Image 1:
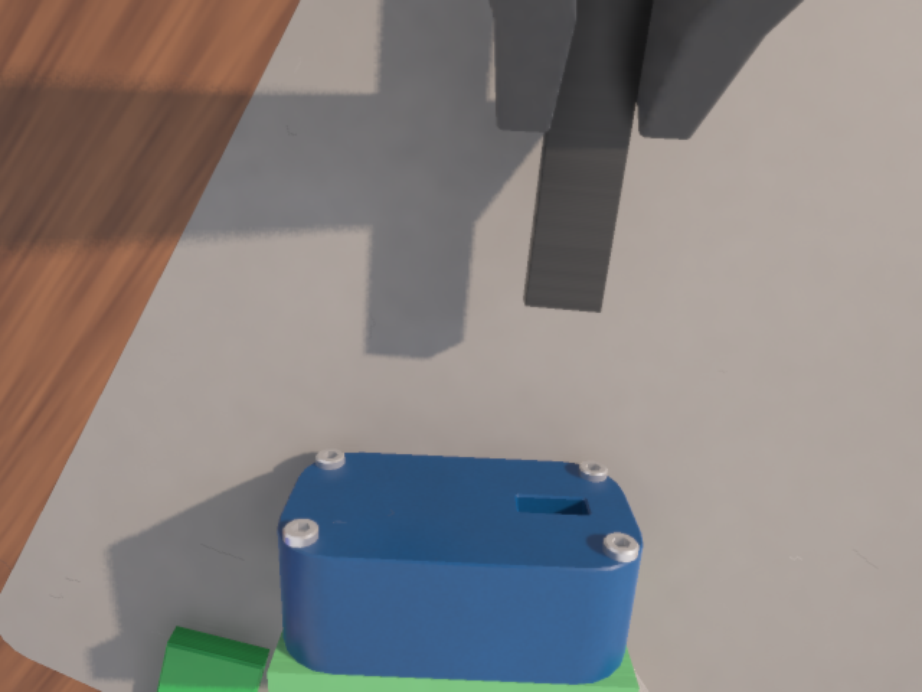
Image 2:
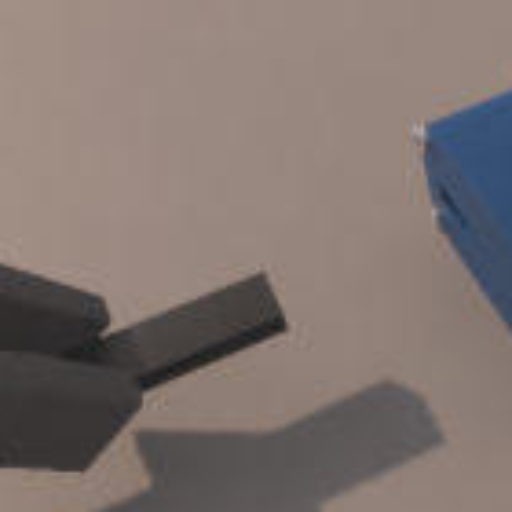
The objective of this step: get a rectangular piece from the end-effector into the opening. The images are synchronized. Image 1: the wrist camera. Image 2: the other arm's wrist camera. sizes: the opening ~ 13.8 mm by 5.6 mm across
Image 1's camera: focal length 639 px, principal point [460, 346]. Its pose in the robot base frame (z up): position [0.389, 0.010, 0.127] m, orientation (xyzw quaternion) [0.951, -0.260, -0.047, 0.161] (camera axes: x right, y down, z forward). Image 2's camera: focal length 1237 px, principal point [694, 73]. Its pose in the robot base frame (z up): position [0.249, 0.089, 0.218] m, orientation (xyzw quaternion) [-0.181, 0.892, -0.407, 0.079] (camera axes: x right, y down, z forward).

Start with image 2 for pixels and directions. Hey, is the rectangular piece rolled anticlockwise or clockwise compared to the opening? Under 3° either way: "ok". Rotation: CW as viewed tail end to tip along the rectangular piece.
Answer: ok
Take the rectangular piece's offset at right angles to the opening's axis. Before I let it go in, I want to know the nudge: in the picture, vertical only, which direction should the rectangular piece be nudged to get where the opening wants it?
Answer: Up
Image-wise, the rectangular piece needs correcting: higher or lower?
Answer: Higher
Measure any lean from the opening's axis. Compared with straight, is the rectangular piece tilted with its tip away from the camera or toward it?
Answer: It's tilted with its tip toward the camera.
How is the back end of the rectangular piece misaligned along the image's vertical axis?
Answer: Tilted up
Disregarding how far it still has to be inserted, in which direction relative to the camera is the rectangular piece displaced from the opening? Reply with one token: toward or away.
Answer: toward
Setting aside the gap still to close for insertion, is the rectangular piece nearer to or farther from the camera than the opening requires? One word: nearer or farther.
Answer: nearer
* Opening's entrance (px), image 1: [552, 504]
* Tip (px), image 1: [561, 305]
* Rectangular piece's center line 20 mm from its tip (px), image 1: [578, 190]
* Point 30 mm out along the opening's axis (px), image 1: [568, 363]
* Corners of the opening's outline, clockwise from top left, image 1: [516, 495], [584, 498], [589, 514], [518, 511]
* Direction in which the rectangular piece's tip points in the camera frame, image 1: [-0.09, 0.94, 0.33]
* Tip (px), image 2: [276, 300]
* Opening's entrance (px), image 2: [454, 210]
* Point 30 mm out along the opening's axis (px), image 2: [322, 269]
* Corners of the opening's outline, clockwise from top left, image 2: [439, 182], [466, 221], [469, 239], [442, 200]
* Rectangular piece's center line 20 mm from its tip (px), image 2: [176, 342]
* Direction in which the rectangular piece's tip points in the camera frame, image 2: [0.85, -0.34, 0.40]
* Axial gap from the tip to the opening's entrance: 40.8 mm
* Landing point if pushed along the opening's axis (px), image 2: [459, 217]
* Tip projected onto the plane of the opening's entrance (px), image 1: [540, 504]
